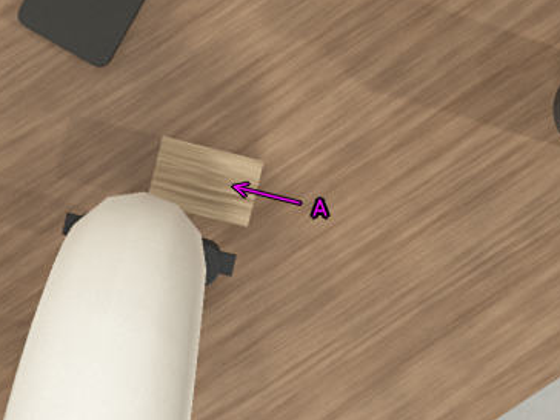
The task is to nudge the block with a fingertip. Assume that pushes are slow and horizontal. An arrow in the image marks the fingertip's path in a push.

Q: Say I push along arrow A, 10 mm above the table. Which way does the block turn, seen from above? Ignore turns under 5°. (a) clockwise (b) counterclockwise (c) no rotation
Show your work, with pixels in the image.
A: The push goes from [299, 203] to [234, 186].
In the image, it goes mostly left.
The center of mass is at [205, 180].
The push's line passes through the center of mass.
Pushing left, through the center of mass, slides it with almost no turn.
Answer: c
